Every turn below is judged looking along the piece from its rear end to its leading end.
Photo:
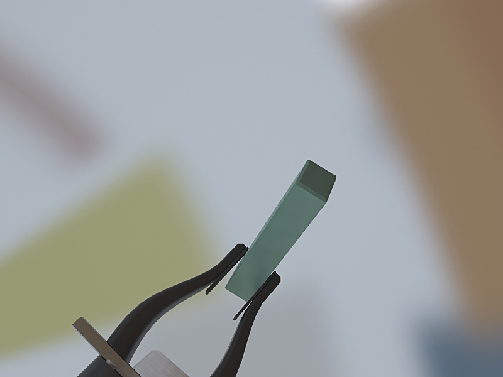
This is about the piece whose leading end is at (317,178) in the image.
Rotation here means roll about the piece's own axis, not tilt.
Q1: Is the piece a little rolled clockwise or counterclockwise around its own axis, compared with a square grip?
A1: clockwise
